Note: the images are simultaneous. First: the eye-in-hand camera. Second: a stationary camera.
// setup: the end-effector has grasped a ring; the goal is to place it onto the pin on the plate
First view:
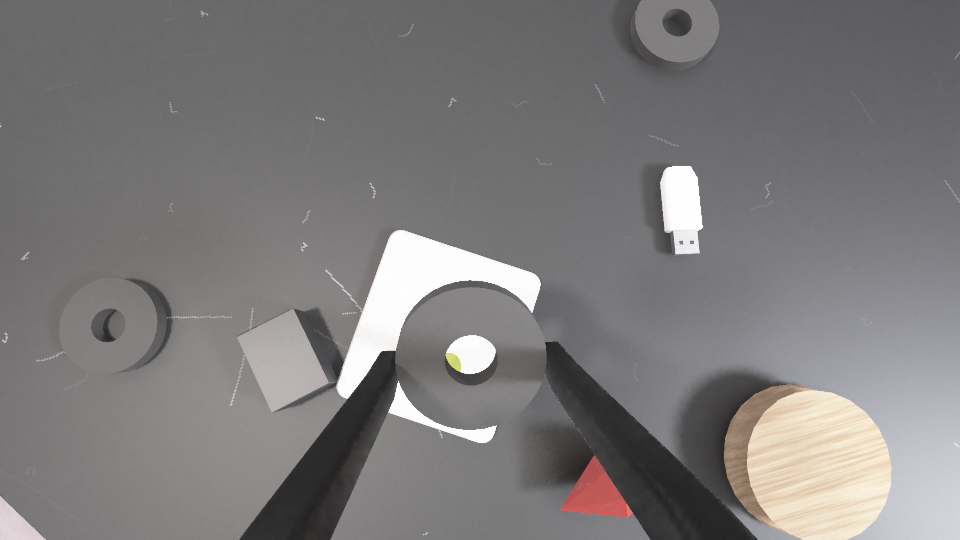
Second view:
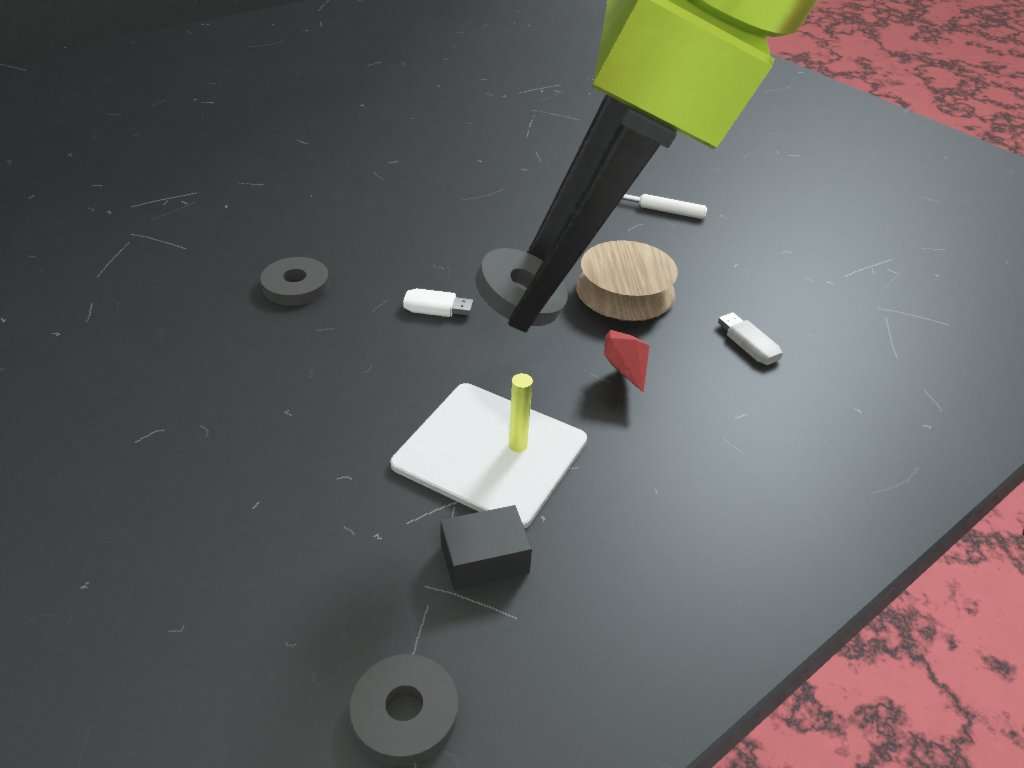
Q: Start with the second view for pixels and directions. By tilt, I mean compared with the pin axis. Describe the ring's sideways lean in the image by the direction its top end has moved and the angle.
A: Right, 21°
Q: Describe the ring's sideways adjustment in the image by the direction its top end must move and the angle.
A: Left, 21°
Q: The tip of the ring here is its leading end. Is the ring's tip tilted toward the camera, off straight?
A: No.
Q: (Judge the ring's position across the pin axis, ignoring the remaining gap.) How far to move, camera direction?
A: 8.6 mm toward the camera.
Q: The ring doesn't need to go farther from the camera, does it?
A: No, it doesn't.
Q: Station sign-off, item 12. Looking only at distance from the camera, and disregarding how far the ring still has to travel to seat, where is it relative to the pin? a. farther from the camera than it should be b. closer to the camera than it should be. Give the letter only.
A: a
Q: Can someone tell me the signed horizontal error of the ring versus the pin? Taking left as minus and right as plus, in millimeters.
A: -4.7 mm
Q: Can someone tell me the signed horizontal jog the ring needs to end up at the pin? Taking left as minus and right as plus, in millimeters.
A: +4.7 mm
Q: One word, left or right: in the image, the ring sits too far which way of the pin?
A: left
